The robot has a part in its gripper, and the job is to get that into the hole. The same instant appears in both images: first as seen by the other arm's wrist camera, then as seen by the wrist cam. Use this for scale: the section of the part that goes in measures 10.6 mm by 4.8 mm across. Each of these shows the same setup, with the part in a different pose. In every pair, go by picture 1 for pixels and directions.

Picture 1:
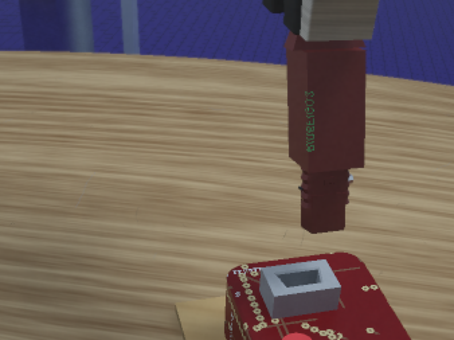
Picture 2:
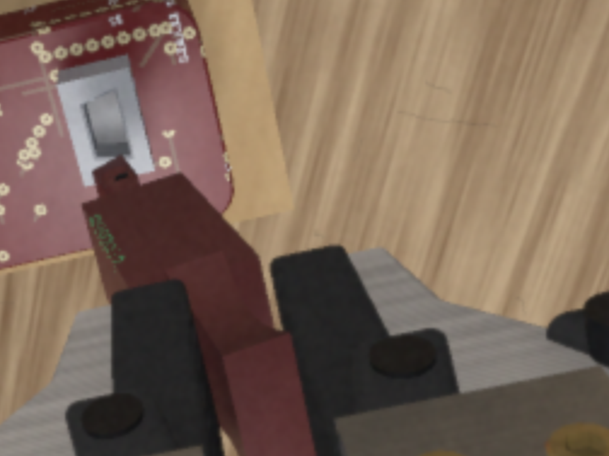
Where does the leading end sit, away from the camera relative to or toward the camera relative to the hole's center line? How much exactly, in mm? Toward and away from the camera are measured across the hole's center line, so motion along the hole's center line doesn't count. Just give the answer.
Away, 1.8 mm
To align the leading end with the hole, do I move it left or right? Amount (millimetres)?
Left, 4.2 mm
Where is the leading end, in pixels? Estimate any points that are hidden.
(324, 228)
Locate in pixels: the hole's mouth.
(300, 277)

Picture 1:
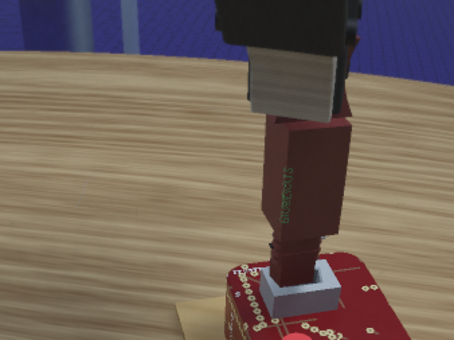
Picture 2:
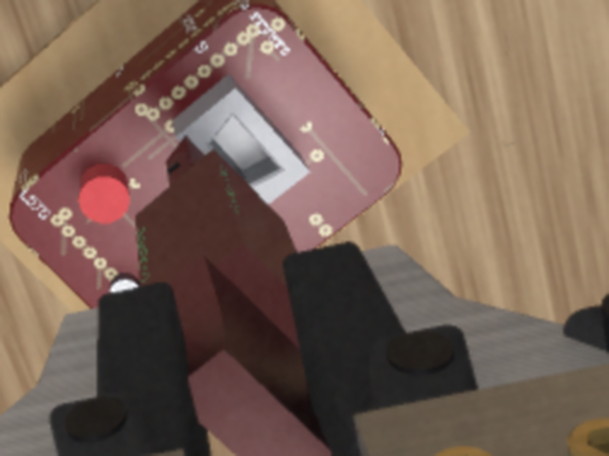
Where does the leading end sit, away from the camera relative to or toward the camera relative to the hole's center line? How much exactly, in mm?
Toward, 6.9 mm
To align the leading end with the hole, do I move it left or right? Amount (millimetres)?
Right, 1.9 mm
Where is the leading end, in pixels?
(292, 279)
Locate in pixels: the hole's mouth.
(300, 277)

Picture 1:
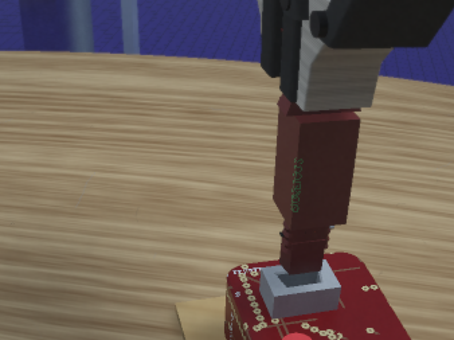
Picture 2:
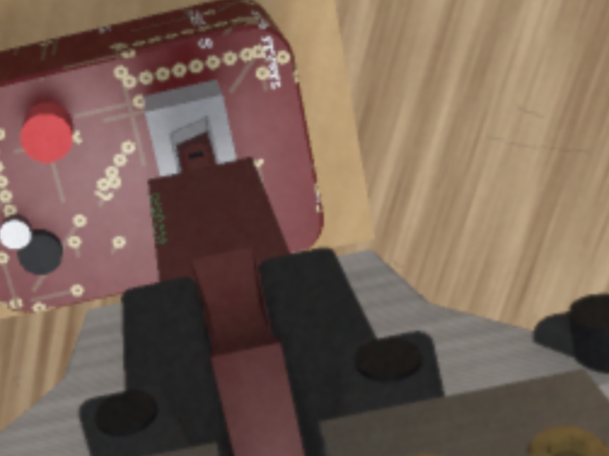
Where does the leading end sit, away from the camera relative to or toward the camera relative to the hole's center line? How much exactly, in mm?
0.0 mm
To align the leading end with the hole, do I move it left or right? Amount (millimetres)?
0.0 mm
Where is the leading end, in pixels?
(302, 267)
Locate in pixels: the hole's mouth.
(300, 277)

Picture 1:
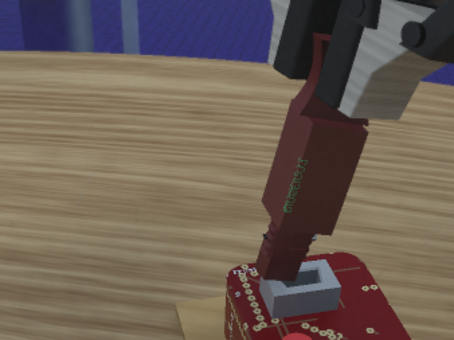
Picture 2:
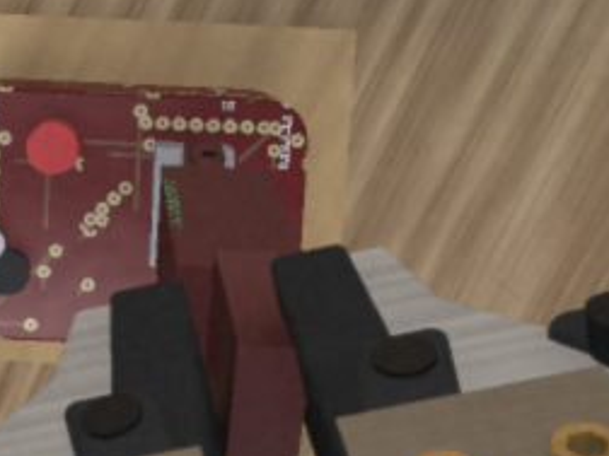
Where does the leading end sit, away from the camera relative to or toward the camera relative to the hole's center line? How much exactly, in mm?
Toward, 2.0 mm
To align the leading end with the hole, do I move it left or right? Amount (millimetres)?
Right, 6.2 mm
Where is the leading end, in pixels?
(276, 275)
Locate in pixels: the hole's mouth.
(300, 277)

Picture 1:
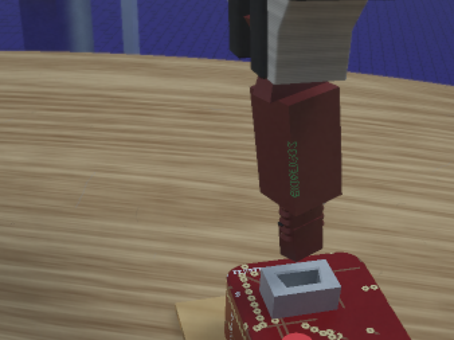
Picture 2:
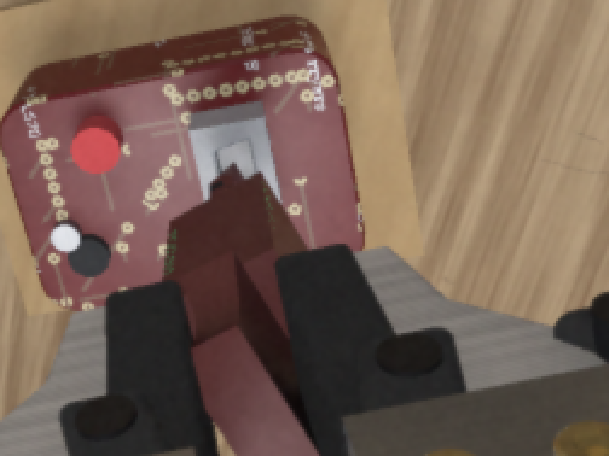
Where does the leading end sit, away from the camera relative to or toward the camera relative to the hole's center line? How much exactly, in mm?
Toward, 0.1 mm
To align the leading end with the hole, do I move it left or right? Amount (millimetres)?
Right, 0.2 mm
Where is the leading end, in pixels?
(303, 251)
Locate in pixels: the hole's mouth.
(300, 277)
